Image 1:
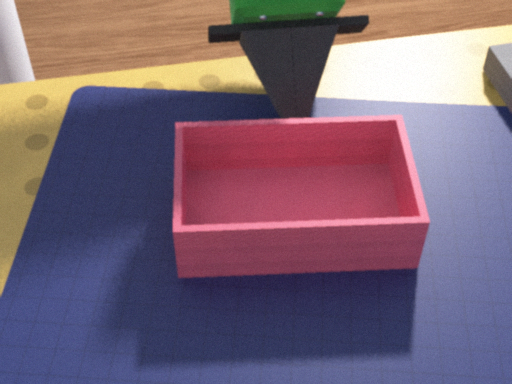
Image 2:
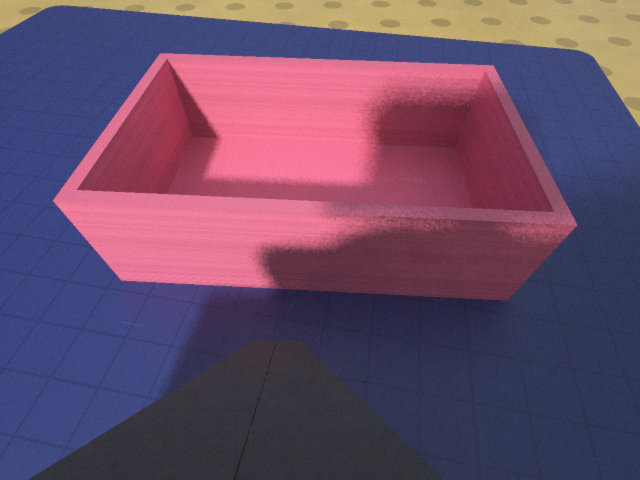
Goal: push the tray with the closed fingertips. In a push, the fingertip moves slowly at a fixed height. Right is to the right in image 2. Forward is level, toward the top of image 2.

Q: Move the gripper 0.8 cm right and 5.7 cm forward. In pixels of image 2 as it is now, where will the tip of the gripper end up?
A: (312, 204)

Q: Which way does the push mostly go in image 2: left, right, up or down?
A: up

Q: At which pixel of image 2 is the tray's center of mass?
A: (318, 177)

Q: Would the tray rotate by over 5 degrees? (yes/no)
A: no

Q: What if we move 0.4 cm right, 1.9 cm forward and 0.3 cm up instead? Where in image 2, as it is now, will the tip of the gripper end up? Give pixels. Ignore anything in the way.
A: (293, 290)

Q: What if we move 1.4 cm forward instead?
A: (281, 311)
